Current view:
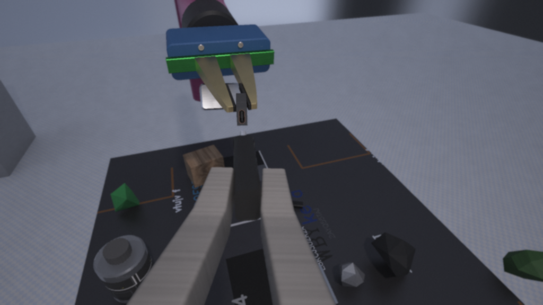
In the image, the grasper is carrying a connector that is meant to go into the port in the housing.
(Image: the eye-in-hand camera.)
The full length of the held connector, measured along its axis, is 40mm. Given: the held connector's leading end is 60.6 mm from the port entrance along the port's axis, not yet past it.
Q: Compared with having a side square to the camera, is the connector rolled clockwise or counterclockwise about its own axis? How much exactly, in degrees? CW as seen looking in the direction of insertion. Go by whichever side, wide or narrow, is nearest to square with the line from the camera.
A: clockwise, 2 degrees
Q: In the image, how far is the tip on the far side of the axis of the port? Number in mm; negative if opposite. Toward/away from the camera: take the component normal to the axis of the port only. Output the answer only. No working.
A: -20
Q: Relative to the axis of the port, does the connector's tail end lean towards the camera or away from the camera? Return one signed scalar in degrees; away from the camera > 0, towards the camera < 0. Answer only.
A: -3
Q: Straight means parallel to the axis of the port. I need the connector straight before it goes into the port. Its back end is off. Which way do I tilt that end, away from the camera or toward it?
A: Away from the camera.
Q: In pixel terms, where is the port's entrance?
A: x=241, y=116
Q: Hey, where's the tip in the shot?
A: x=243, y=139
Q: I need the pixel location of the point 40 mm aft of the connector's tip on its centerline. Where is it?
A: x=248, y=205
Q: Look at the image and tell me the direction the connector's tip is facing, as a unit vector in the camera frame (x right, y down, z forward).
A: [-0.12, -0.51, 0.85]
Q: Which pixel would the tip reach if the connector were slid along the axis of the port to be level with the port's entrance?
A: x=240, y=85
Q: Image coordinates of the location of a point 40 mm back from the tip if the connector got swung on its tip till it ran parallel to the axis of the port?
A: x=247, y=211
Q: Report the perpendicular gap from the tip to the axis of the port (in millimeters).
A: 20 mm
